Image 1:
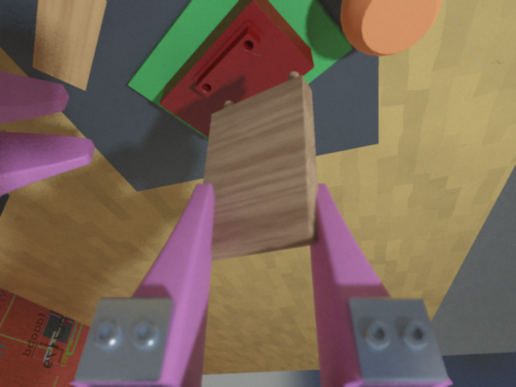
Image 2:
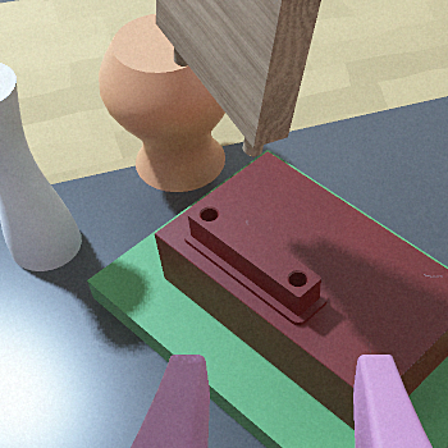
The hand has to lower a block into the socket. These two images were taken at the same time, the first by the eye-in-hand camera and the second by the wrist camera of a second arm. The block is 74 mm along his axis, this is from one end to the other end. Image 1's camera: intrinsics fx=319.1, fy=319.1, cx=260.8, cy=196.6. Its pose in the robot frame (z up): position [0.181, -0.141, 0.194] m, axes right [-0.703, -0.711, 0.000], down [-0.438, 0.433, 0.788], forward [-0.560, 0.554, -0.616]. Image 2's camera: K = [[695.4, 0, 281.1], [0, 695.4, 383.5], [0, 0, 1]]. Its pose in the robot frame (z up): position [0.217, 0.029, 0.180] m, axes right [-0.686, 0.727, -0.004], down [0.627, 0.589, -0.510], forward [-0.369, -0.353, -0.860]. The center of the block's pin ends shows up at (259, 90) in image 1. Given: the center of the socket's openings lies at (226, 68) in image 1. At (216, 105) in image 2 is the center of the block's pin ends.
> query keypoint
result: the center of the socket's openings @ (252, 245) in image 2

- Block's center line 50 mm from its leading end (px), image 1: (255, 188)
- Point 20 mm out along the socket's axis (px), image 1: (223, 90)
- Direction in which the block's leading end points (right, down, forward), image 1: [0.03, -0.89, 0.46]
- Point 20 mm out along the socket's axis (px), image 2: (249, 189)
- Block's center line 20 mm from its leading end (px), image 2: (225, 29)
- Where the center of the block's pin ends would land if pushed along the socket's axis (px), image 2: (225, 198)
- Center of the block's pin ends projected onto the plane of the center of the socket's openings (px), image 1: (259, 54)
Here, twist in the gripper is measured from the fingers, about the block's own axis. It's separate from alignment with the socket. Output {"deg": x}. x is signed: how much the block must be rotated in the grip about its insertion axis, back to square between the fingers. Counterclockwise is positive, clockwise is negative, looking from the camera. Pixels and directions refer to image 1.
{"deg": -31}
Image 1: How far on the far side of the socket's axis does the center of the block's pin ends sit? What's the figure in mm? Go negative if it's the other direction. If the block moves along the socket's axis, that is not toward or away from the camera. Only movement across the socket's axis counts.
-9
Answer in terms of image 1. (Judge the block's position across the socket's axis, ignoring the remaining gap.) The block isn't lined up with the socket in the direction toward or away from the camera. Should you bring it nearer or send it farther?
Farther
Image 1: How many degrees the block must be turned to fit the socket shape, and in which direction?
13° counterclockwise
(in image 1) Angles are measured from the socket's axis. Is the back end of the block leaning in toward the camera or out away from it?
away
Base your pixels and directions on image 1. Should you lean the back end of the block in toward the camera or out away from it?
toward
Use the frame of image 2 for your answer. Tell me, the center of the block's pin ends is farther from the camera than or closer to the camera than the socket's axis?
Farther
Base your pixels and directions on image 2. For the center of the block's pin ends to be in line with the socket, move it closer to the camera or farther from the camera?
Closer
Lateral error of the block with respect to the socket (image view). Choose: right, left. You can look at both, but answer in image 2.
Left
